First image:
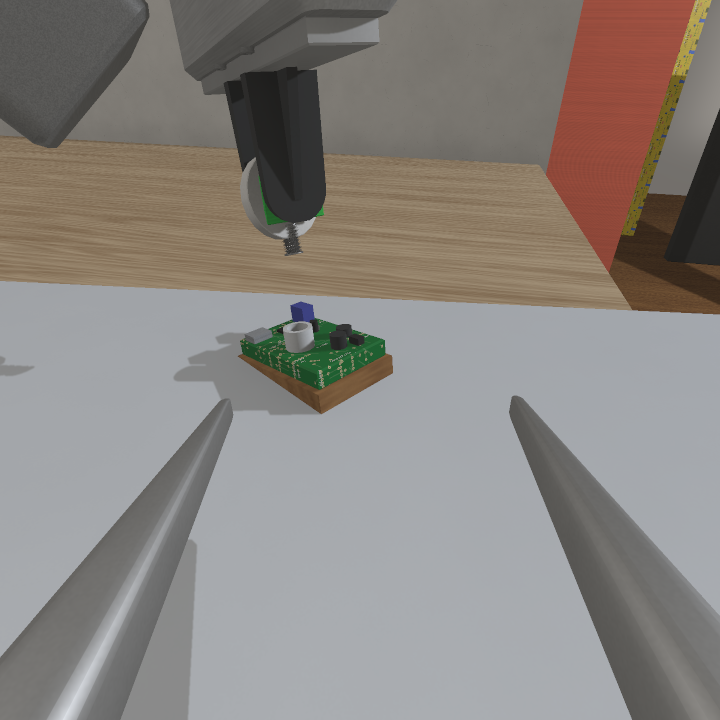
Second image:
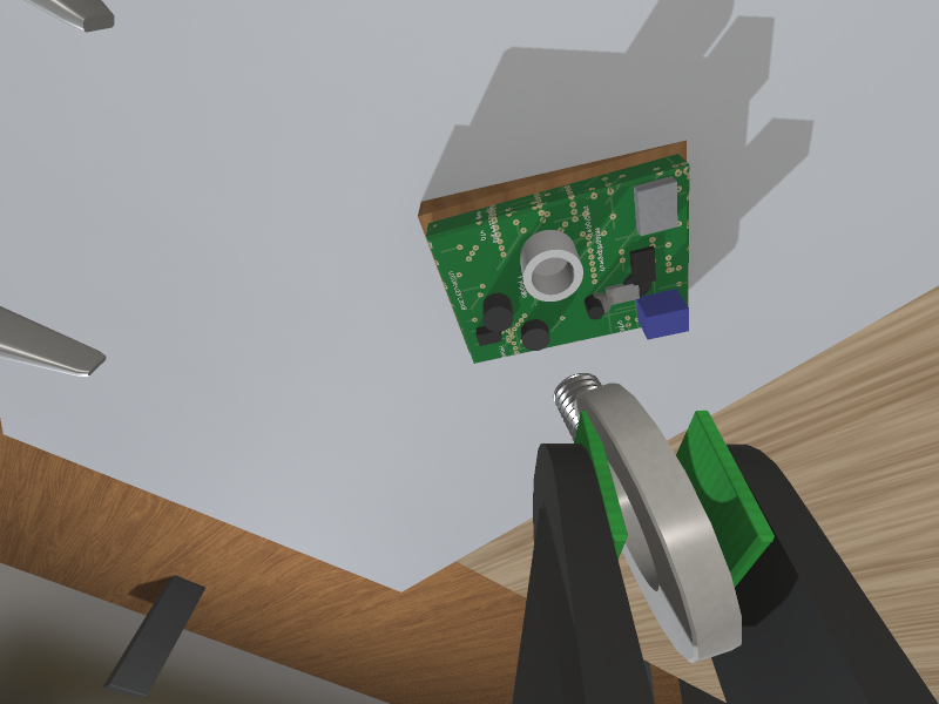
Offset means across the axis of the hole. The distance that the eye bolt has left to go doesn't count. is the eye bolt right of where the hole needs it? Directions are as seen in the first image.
yes
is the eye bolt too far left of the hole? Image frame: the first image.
no
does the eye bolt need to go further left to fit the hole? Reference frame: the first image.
yes
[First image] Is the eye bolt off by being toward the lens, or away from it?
Away from the lens, 1.1 mm.
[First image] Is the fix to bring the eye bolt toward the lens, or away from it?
Toward the lens, 1.1 mm.
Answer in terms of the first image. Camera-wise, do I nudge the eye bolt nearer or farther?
nearer
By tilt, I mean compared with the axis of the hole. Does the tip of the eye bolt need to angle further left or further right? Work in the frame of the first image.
Further left
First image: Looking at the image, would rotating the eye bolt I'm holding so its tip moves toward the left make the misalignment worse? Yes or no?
No
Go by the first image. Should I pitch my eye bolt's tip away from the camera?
Yes.
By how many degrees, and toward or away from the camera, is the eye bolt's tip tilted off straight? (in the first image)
11 degrees, toward the camera.
